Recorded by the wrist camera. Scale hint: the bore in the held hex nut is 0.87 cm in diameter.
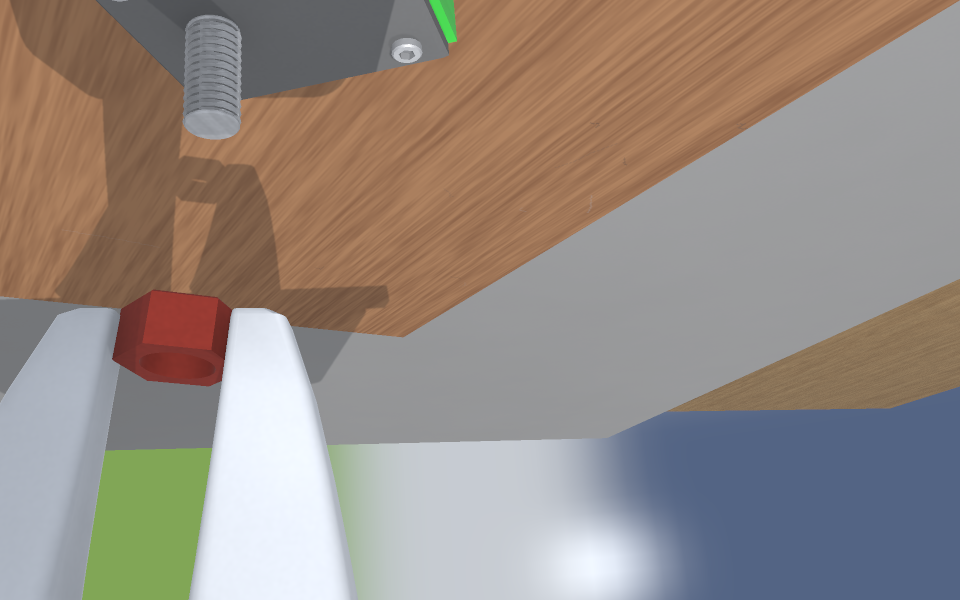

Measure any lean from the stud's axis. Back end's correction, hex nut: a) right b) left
a
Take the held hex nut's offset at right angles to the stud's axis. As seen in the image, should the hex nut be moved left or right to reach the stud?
Right
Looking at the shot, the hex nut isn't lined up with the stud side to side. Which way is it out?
Left
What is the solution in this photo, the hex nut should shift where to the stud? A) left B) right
B
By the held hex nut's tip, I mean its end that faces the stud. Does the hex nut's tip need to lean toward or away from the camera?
It needs to lean toward the camera.
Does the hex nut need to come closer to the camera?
No.
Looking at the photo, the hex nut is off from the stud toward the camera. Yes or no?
Yes
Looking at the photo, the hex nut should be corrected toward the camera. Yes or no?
No
